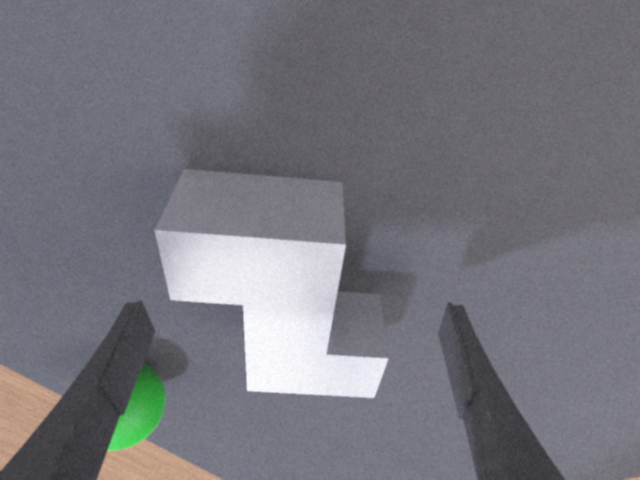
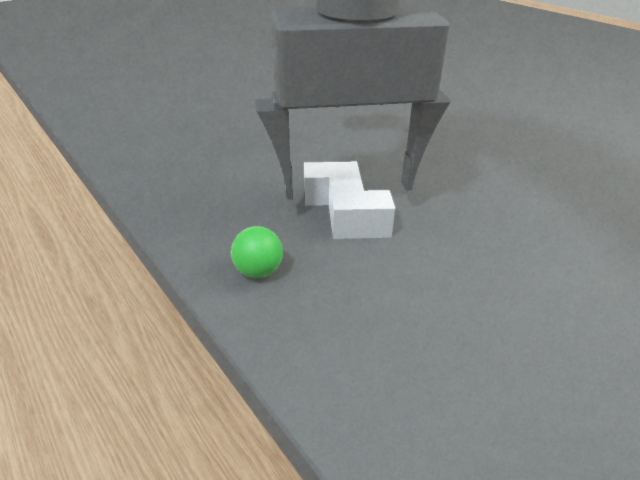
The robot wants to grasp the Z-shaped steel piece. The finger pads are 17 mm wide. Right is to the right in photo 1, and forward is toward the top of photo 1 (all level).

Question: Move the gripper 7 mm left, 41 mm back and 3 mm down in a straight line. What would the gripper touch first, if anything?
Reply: Nothing
